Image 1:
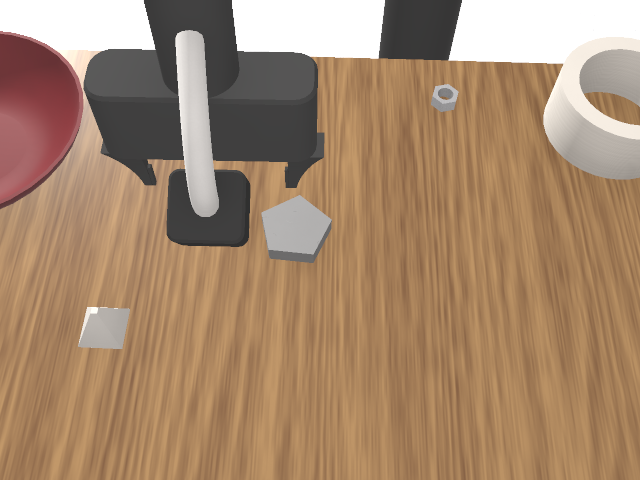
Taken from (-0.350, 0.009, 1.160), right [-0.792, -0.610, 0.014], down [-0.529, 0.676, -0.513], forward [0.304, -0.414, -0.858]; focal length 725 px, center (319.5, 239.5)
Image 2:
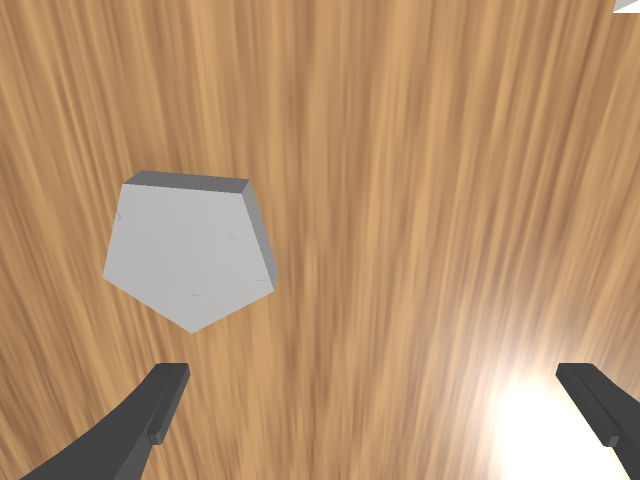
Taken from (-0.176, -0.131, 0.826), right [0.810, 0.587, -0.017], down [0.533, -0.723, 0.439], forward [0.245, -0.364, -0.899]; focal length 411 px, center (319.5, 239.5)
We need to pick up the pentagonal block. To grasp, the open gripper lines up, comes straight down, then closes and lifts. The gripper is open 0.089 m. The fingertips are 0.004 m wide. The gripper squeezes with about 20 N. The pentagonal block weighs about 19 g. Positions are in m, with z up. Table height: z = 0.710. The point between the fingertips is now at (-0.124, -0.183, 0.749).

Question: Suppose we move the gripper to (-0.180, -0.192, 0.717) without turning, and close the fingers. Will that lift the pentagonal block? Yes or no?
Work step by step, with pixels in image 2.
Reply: Open fingertips: (38, 220) and (343, 218)
Their height above the table: 0.007 m
Way in: clear.
The fingers overlap it by 0.006 m from their tips.
Width at the pads: 0.039 m
Once gripped, the pads press on it about 20° from head-on.
Weight: about 19 g
Center of mass: (193, 250), 0.010 m horizontally from the middle of where it's gripped
The pads can hold that.
Answer: Yes

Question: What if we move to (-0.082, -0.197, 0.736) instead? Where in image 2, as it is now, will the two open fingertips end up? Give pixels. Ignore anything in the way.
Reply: (301, 427) and (590, 428)

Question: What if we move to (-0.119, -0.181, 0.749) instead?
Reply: (211, 374) and (575, 374)

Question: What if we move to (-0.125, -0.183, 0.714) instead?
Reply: (219, 288) and (498, 287)

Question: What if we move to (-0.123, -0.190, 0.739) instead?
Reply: (190, 360) and (516, 360)

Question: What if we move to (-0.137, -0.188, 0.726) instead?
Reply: (168, 302) and (472, 301)

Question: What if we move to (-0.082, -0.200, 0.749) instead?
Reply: (293, 471) and (608, 473)
